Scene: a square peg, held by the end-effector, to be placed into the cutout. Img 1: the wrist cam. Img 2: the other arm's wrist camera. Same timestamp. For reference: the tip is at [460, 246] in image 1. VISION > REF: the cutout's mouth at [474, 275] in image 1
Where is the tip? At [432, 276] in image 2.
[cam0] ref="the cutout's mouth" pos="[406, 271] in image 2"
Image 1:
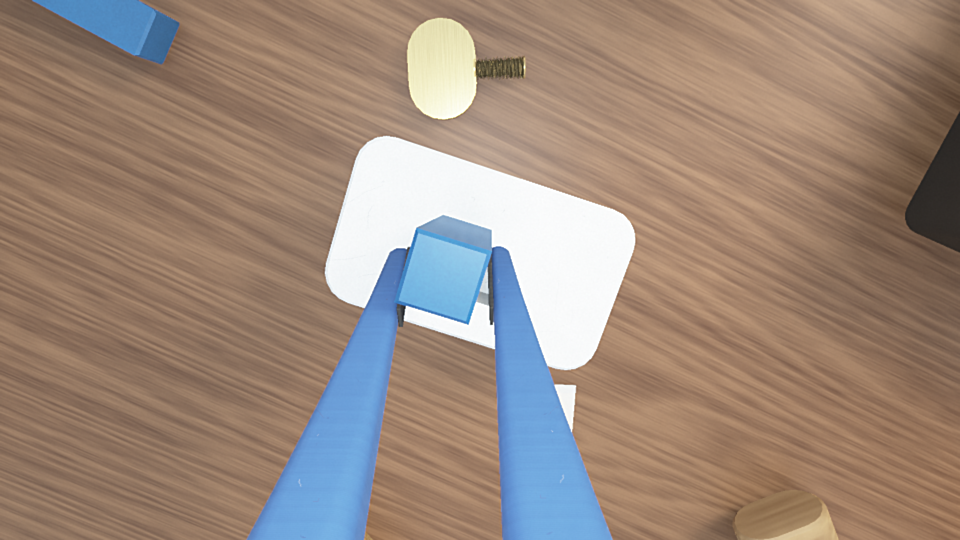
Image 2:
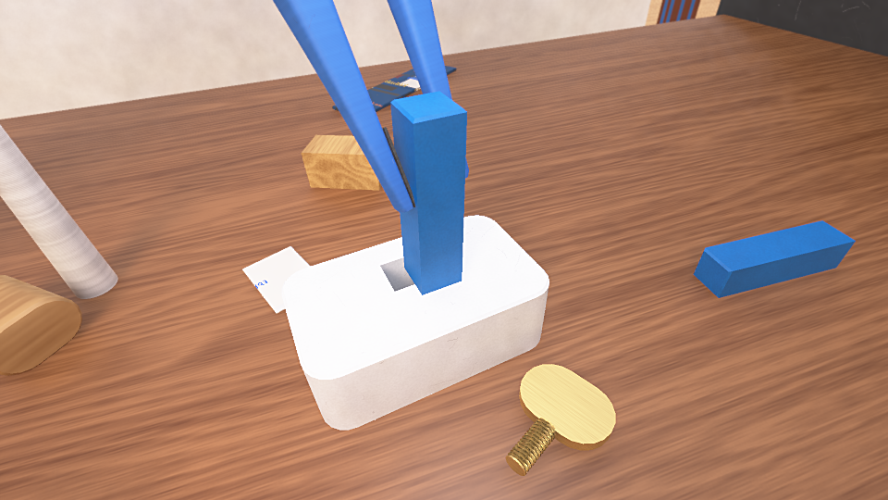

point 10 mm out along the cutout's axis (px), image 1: [474, 281]
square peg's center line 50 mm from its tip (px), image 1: [448, 267]
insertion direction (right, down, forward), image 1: [0.00, -0.17, 0.99]
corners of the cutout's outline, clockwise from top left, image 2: [379, 265], [418, 252], [435, 277], [394, 291]
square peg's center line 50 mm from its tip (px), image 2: [429, 154]
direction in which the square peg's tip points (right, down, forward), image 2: [0.01, 0.76, 0.65]
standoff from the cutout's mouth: 1 mm
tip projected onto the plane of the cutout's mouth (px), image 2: [432, 277]
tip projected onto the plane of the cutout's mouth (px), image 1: [460, 245]
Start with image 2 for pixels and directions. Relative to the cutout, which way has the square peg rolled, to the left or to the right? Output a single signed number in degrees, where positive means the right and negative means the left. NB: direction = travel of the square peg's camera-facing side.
+1
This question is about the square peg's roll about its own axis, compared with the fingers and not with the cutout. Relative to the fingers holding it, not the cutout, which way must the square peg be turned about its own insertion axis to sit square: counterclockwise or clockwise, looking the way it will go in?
Counterclockwise
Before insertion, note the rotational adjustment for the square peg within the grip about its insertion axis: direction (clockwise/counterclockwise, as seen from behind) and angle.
Counterclockwise, 18°
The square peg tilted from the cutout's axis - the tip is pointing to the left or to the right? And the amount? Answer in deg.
left, 2 degrees
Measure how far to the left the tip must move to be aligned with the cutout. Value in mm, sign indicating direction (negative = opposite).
+9
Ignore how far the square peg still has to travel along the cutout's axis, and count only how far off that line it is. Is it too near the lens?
Yes
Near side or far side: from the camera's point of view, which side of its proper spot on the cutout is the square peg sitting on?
Near side
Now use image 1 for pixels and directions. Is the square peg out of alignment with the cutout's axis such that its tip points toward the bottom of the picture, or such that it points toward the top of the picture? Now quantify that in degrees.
down, 2 degrees
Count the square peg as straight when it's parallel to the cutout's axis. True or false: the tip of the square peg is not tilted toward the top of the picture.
True
